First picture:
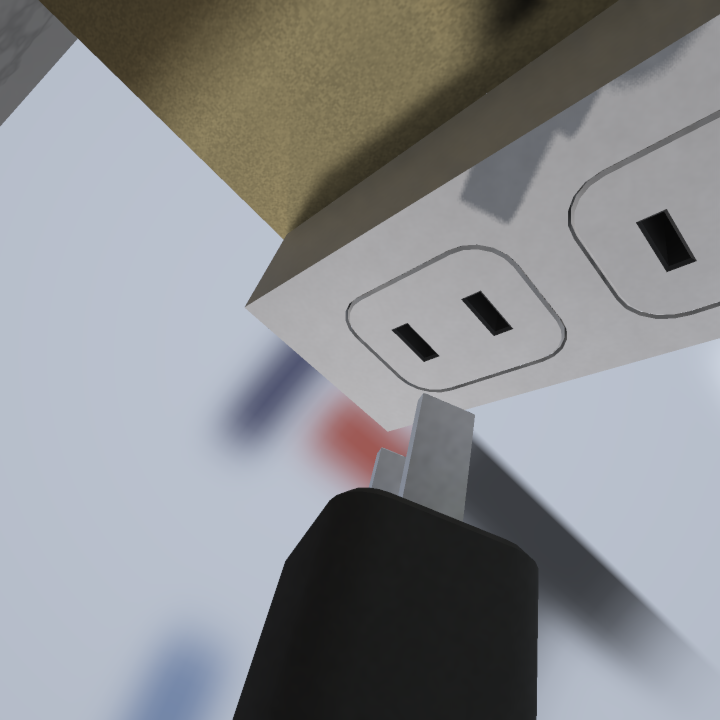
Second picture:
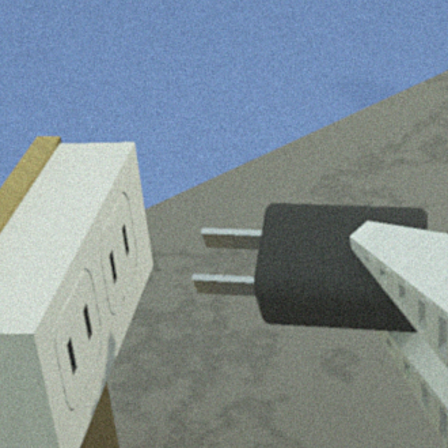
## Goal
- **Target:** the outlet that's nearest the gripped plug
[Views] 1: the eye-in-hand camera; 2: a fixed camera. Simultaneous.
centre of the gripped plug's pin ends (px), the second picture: (198, 260)
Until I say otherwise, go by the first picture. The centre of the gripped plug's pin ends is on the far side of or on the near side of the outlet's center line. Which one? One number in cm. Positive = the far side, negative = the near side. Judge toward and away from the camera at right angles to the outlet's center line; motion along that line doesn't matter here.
-0.17
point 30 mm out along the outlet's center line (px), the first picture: (404, 521)
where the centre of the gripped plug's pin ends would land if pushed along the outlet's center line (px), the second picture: (119, 260)
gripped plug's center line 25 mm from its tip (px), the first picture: (380, 654)
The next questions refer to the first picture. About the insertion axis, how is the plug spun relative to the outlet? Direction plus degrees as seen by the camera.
CCW 28°
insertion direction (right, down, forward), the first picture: [0.27, -0.73, 0.62]
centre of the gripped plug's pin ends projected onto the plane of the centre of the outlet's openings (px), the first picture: (449, 320)
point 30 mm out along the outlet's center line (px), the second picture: (243, 252)
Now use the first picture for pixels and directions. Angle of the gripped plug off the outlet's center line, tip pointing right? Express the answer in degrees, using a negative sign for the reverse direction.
-2
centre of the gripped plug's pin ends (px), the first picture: (423, 432)
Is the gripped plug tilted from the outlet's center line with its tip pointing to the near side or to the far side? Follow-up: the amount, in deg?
far side, 3°
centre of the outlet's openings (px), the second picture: (119, 253)
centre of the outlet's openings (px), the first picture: (449, 329)
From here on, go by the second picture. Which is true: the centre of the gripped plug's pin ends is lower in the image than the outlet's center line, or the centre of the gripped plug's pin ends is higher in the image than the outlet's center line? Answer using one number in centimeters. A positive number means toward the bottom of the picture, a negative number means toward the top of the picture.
0.17
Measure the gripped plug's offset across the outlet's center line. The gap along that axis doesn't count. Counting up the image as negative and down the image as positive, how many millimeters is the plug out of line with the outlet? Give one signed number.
+1.7 mm
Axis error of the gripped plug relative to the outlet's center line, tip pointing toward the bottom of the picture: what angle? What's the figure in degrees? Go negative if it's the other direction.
-3
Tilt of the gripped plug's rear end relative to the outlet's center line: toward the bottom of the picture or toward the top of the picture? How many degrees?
down, 3°
